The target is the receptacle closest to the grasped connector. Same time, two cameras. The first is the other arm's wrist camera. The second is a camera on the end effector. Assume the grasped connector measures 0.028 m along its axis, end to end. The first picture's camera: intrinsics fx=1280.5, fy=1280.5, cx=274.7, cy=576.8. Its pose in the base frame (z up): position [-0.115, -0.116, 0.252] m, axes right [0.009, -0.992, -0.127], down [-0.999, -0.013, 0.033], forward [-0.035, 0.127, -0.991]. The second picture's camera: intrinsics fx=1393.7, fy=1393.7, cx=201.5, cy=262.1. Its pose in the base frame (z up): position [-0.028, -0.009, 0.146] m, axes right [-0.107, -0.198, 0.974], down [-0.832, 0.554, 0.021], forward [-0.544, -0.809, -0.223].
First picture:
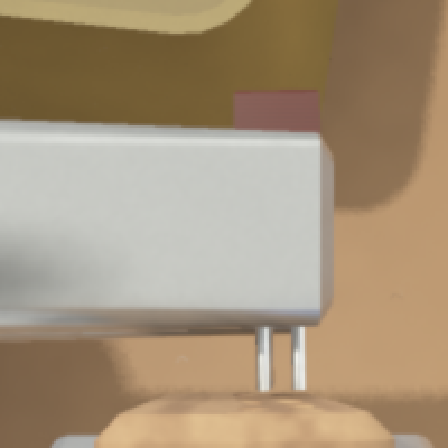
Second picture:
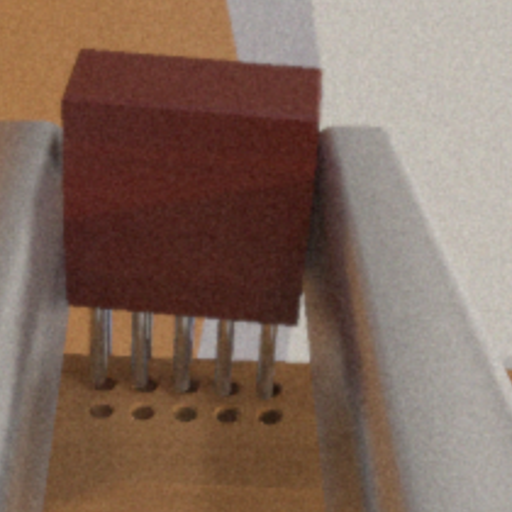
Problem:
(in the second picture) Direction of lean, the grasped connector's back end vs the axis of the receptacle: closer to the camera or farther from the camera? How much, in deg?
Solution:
Closer, 1°
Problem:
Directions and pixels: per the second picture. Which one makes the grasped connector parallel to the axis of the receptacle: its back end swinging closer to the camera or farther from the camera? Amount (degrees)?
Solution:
Farther, 1°
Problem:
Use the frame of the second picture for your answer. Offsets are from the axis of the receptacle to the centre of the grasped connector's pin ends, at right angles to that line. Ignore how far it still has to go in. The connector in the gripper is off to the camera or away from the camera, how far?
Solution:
Away from the camera, 2 mm.
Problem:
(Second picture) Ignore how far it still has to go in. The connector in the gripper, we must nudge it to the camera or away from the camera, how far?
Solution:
To the camera, 2 mm.
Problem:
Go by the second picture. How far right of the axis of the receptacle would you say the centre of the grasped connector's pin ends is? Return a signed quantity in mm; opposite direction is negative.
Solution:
0
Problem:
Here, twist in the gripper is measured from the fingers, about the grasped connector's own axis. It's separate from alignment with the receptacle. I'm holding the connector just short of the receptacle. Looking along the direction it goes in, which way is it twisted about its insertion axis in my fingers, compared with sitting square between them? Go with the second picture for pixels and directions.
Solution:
Clockwise
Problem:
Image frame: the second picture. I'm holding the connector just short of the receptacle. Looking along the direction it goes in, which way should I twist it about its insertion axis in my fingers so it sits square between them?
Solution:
Counterclockwise
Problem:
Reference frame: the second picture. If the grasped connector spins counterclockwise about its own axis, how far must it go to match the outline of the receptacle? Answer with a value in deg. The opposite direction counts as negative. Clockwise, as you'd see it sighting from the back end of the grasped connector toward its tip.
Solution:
3
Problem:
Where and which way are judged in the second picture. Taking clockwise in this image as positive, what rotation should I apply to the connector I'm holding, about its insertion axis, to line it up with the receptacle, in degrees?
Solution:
-3°
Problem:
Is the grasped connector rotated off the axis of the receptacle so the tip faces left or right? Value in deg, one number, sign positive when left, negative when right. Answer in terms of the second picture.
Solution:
1
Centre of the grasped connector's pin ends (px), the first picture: (282, 387)
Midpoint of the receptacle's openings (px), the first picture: (261, 395)
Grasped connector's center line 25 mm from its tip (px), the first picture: (278, 136)
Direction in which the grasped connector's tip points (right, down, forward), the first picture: [0.02, 0.98, 0.19]
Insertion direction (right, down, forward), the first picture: [0.01, 0.99, 0.16]
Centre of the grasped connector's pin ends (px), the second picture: (182, 373)
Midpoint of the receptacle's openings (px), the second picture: (186, 398)
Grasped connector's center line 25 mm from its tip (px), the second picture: (194, 114)
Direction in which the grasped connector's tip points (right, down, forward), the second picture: [-0.04, 0.82, 0.58]
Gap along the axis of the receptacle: 1 mm
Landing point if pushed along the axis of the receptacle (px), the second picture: (182, 381)
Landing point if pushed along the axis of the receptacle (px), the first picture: (282, 395)
